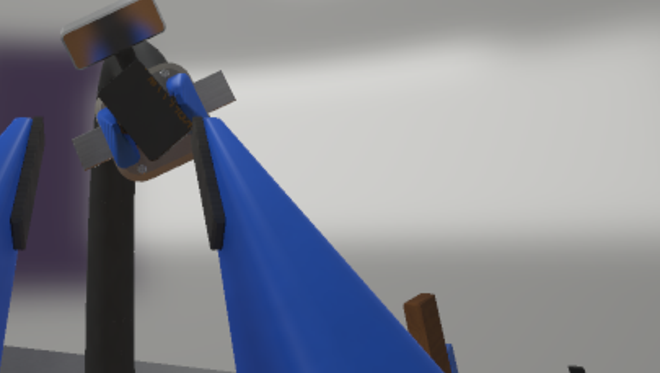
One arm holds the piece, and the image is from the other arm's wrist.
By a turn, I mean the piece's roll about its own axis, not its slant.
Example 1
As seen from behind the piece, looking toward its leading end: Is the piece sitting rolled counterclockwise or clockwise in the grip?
Clockwise
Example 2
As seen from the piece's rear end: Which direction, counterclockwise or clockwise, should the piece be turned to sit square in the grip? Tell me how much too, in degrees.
15 deg counterclockwise
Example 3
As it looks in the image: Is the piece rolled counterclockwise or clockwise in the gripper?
Counterclockwise
